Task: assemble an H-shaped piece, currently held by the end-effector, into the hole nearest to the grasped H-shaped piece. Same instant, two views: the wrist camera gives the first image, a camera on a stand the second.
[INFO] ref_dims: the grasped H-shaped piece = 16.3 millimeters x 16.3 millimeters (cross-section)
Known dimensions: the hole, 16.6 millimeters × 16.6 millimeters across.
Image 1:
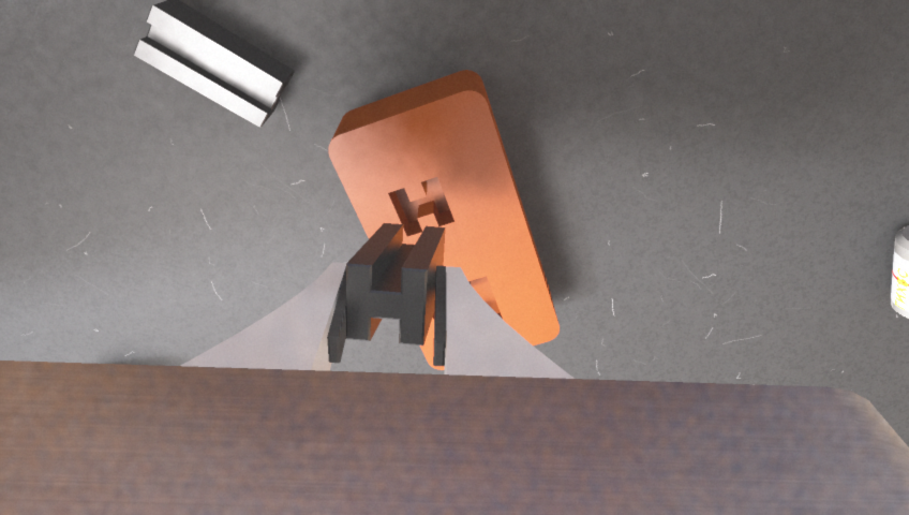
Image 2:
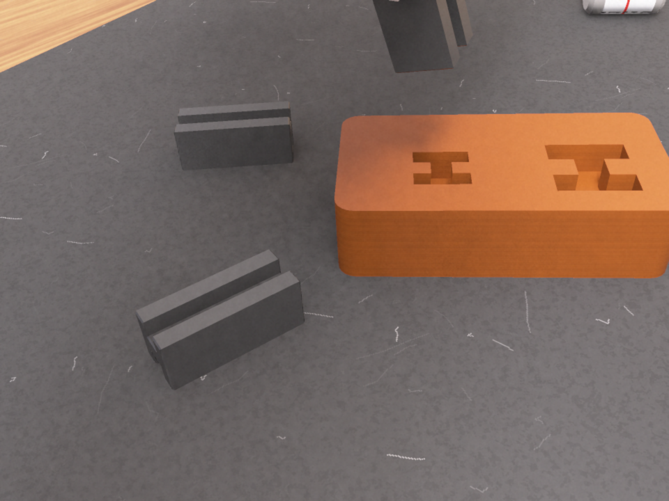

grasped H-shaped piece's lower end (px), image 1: x=413, y=254
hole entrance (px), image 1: x=421, y=207
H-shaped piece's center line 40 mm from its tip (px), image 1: x=385, y=304
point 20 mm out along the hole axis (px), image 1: x=419, y=237
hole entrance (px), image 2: x=441, y=167
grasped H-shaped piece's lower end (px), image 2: x=434, y=55
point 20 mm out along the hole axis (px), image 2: x=444, y=108
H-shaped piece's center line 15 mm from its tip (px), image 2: x=420, y=2
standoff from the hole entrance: 35.7 mm
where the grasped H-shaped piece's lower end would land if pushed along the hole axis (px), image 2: x=429, y=167
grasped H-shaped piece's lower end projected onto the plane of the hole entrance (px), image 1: x=418, y=198
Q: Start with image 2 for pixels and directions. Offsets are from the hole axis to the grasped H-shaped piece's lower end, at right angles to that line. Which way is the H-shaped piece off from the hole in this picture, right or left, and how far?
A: Left, 3.4 mm
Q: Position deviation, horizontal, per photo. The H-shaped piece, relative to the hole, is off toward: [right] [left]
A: Left
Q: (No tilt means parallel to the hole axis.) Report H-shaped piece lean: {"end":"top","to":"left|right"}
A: {"end":"top","to":"left"}
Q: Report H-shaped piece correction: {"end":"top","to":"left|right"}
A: {"end":"top","to":"right"}
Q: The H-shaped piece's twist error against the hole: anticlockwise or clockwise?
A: The twist error is clockwise.
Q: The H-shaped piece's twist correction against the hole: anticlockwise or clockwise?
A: The twist correction is anticlockwise.
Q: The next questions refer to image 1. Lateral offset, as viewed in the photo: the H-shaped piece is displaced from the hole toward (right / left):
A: Left
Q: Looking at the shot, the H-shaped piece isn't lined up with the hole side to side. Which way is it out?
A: Left
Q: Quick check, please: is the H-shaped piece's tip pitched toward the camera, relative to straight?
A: No
